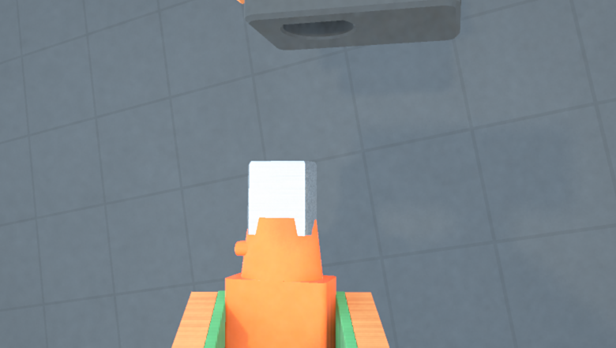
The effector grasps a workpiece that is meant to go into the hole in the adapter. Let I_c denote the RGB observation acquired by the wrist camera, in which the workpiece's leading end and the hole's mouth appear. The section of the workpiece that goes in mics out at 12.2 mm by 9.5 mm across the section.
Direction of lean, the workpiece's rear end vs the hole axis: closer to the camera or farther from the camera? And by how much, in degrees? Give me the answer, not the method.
0.0°
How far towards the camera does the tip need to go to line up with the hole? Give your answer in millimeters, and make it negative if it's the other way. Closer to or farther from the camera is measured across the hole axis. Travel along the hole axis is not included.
-1.5
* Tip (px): [282, 162]
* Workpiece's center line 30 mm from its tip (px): [281, 334]
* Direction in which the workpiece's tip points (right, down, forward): [0.01, -1.00, 0.07]
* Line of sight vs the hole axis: 73.6°
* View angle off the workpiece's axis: 86.5°
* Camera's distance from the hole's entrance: 10.9 cm
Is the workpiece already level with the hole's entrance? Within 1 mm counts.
No
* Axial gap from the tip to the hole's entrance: 24.5 mm
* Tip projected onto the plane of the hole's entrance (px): [283, 26]
